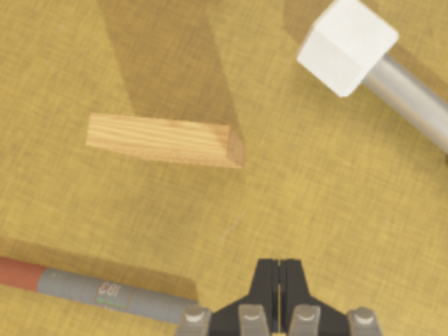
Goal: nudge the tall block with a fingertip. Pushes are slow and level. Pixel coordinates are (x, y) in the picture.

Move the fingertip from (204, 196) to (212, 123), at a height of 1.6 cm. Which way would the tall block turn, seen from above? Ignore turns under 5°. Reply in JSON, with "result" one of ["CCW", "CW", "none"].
{"result": "CCW"}
